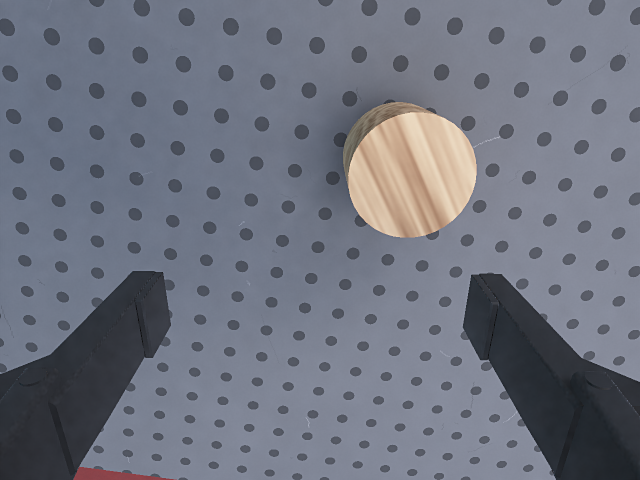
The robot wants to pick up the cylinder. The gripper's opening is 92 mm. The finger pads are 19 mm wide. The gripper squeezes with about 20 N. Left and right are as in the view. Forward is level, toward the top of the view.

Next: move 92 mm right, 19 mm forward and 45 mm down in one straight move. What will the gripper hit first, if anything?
The cylinder
